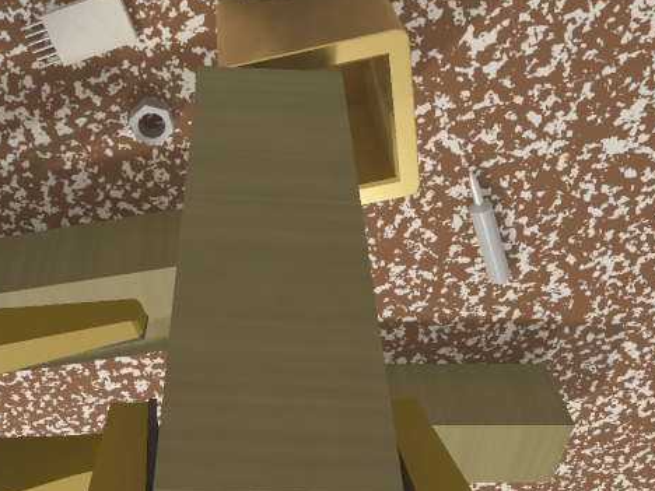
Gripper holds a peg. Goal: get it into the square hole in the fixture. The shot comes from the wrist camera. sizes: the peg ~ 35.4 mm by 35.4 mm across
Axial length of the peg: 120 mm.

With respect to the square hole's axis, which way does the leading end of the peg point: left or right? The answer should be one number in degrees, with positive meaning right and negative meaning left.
4
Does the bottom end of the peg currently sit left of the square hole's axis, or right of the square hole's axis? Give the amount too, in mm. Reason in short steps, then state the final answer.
Leading end at [264, 131], square hole at [324, 135]
Gap along the axis ≈ 3.8 mm
Pushed straight in, it lands at [263, 124]
Its miss has a component of 57.5 px left
Scale that way ≈ 3.79 px/mm
Offset = 57.5 / 3.79 = 15.2 mm
Answer: 15.2 mm left
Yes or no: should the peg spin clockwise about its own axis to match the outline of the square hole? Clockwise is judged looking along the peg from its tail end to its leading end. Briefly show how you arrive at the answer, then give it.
Across its leading end, its midline runs from [196, 128] to [332, 134]
Matched to the square hole, that would run from [198, 142] to [332, 119]
So it's rolled about 15° clockwise
Answer: no
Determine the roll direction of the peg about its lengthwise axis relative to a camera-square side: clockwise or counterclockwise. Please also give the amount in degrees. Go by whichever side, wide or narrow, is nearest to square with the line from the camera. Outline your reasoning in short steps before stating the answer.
Across its leading end, its midline runs from [196, 128] to [332, 134]
Square to the camera, that would run from [196, 132] to [332, 129]
So it's rolled about 5° clockwise
Answer: 5° clockwise
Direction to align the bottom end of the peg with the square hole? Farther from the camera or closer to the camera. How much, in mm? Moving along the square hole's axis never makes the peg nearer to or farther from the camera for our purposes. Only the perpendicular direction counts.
7.0 mm farther
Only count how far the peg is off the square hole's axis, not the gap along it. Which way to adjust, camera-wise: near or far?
Far.
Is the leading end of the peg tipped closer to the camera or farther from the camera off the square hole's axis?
closer
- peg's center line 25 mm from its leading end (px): [265, 189]
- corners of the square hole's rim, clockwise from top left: [245, 87], [385, 57], [396, 179], [270, 204]
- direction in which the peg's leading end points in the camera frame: [0.03, -0.72, 0.70]
